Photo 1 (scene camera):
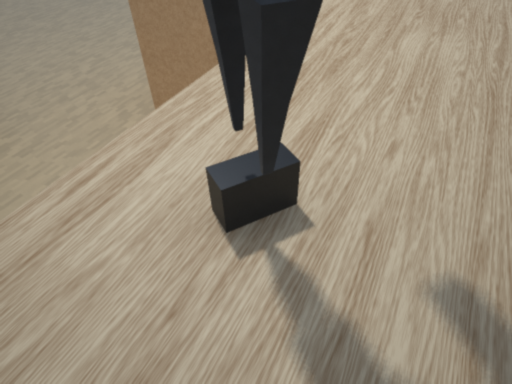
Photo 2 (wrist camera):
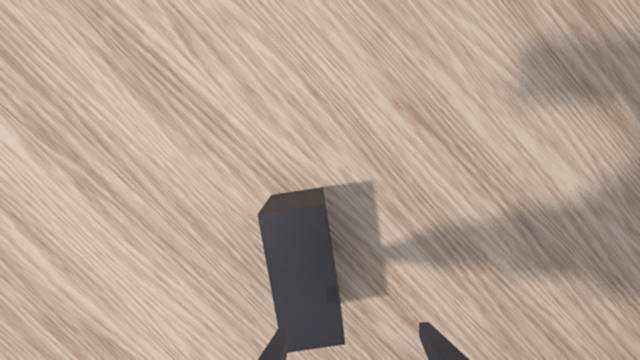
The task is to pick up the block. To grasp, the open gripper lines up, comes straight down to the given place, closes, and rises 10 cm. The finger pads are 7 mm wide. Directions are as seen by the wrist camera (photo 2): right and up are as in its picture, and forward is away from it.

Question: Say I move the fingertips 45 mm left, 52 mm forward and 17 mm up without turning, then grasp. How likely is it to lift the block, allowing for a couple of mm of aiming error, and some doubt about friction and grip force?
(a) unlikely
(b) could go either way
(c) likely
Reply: a

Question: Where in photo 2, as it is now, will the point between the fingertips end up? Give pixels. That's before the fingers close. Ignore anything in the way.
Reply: [260, 261]

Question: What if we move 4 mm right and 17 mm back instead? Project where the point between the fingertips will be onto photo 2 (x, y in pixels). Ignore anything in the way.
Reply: [369, 350]

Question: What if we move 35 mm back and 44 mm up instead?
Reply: [363, 234]
